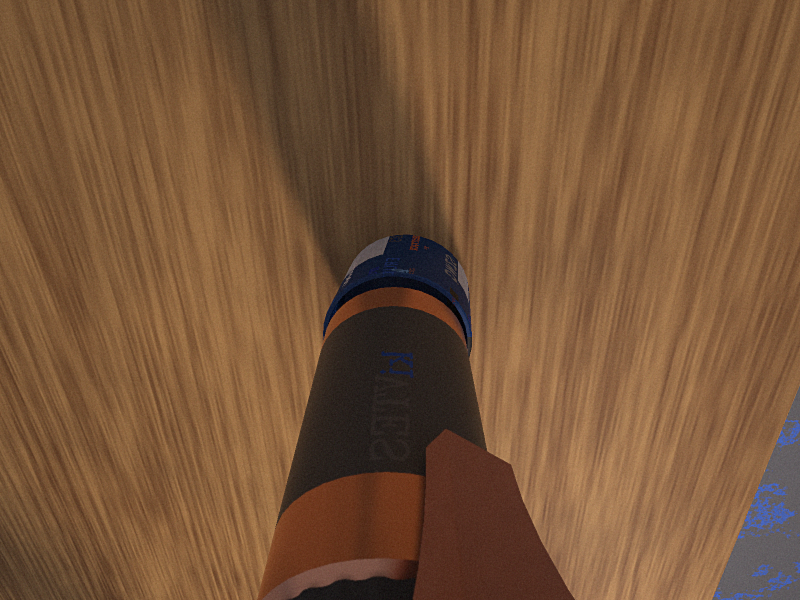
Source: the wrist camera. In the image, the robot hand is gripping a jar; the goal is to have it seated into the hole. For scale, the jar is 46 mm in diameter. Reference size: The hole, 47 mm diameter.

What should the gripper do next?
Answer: Swing the jar's tail end 6° to the left and 3° nearer to the camera, pivoting on its leading end. Then push it straight in.
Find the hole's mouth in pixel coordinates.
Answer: (396, 341)
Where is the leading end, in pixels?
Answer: (394, 345)
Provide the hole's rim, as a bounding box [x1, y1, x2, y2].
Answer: [327, 276, 467, 398]
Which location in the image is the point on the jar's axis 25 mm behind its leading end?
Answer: (393, 396)
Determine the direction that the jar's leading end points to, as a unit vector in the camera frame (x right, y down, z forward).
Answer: [0.01, -0.49, 0.87]
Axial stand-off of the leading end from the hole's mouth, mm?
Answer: 2.5 mm
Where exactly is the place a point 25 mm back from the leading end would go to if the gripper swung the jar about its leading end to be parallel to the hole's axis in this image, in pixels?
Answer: (385, 392)
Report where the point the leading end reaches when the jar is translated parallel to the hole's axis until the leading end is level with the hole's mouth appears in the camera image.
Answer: (395, 342)
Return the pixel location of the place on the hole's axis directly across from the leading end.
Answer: (395, 345)
